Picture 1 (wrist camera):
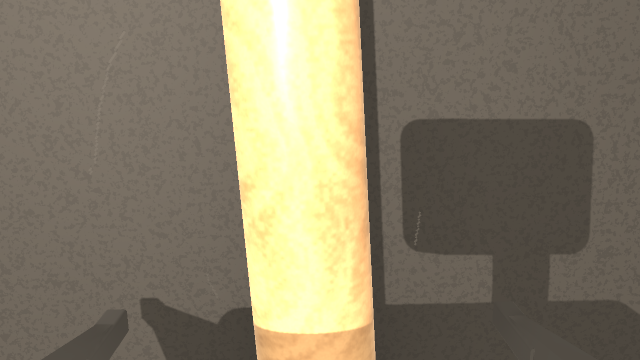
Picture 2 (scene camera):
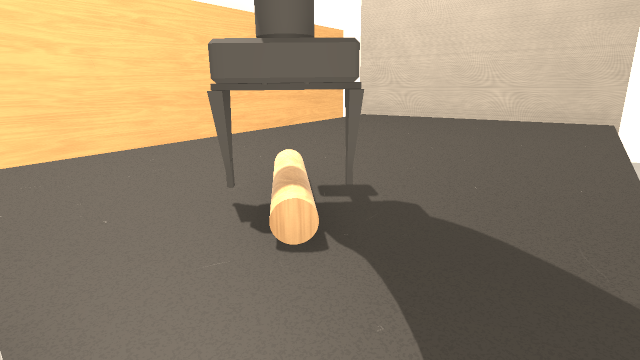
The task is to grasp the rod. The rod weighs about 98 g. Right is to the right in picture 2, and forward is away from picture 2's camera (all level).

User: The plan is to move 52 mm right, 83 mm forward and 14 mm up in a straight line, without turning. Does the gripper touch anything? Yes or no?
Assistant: Yes
